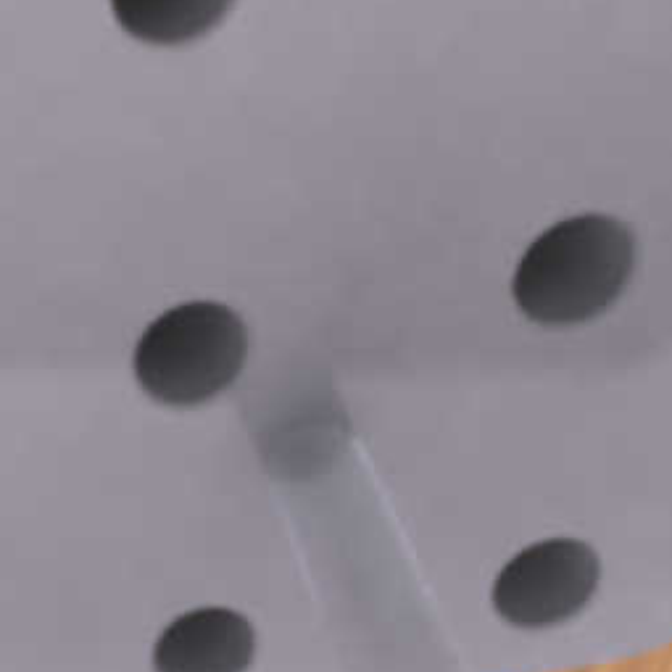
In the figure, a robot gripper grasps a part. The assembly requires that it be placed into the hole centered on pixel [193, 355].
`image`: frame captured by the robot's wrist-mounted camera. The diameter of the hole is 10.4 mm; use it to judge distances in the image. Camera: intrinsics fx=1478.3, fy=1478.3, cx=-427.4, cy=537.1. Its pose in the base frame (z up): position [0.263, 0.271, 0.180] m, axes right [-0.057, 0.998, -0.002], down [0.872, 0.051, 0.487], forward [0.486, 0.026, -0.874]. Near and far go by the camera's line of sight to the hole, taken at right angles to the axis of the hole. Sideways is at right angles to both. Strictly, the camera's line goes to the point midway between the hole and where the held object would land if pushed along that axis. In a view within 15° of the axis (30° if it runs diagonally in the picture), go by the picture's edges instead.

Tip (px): (314, 460)
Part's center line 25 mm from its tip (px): (384, 630)
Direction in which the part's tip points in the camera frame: [0.17, -0.59, 0.79]
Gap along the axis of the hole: 2.3 mm
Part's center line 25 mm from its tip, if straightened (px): (451, 599)
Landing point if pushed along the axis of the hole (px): (303, 449)

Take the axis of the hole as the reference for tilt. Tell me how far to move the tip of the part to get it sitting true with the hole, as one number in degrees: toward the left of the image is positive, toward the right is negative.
12.1°

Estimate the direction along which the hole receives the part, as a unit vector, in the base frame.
[0.00, 0.00, -1.00]

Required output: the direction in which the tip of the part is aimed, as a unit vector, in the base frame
[-0.14, 0.16, -0.98]

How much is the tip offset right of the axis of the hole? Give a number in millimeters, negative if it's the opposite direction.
1.2

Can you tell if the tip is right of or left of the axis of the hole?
Right

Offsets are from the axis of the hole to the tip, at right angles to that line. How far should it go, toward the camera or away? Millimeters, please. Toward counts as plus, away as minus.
+15.7 mm

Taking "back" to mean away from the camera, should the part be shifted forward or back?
forward
